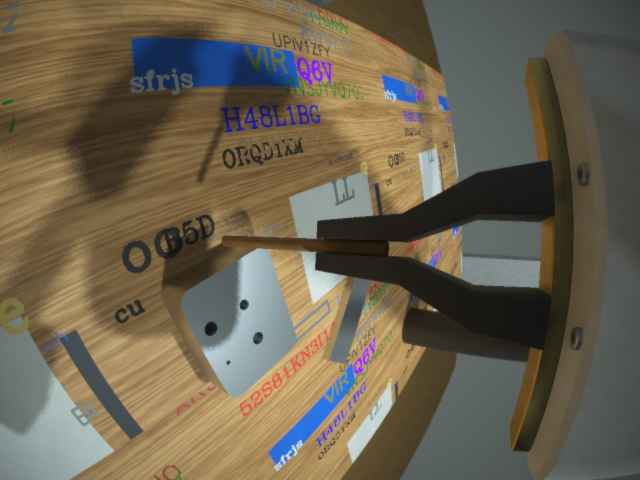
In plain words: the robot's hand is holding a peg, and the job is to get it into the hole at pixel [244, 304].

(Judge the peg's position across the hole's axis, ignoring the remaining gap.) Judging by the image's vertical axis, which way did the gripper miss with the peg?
Up

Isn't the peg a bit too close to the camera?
Yes

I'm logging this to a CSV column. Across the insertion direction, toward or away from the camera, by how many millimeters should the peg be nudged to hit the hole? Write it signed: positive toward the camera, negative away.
-27

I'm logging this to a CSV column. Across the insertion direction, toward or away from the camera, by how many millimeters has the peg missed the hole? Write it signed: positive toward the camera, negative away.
27

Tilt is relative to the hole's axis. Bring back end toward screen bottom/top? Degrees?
Toward screen bottom, 3°

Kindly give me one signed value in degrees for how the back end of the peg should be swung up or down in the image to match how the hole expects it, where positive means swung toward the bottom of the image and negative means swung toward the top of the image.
+3°

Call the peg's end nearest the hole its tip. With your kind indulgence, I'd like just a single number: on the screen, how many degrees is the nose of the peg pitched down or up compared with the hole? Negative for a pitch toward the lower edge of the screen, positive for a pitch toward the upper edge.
-3°

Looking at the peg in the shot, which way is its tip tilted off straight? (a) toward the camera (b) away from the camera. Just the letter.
a
